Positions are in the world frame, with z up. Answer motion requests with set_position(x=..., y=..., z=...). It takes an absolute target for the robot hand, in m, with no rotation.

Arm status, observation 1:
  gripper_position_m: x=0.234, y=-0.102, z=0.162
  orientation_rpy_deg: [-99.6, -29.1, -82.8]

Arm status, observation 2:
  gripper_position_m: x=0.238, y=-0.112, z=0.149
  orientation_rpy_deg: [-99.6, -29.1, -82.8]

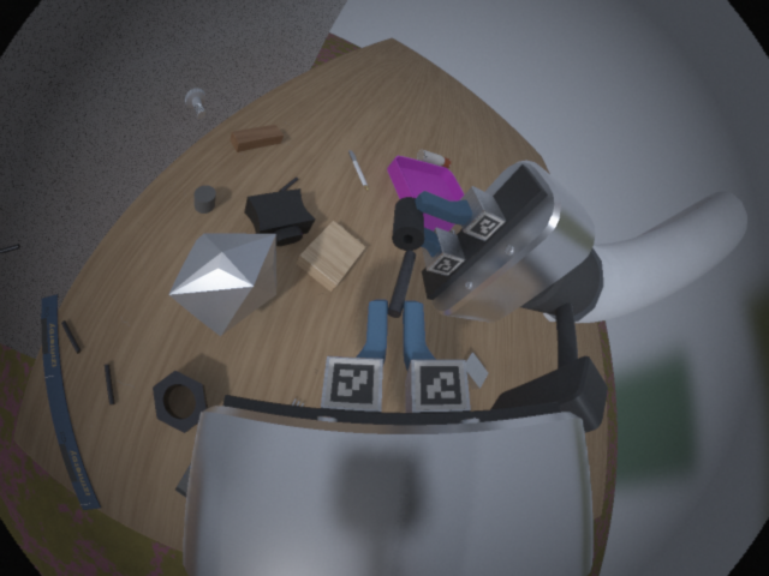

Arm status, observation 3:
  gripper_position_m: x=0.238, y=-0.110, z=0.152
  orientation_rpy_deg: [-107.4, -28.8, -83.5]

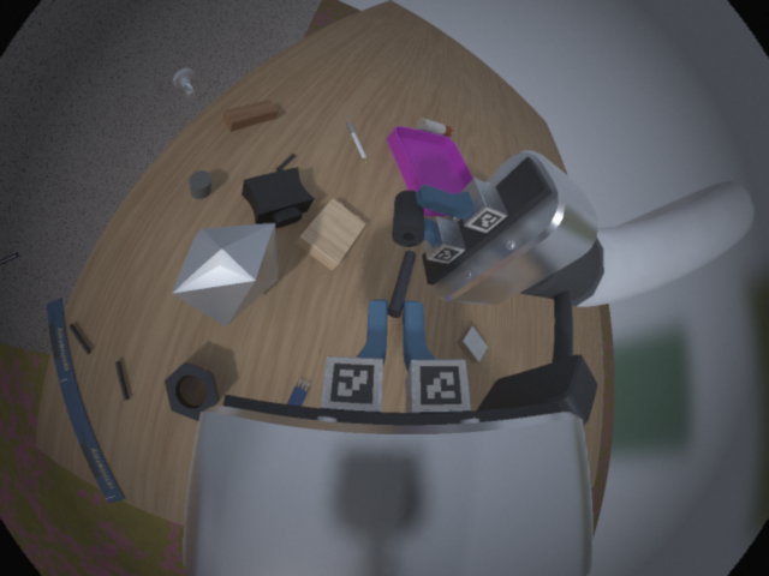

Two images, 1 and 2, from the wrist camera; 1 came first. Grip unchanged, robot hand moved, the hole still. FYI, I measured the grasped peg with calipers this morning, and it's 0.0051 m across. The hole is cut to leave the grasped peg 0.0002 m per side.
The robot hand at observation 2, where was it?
x=0.238, y=-0.112, z=0.149
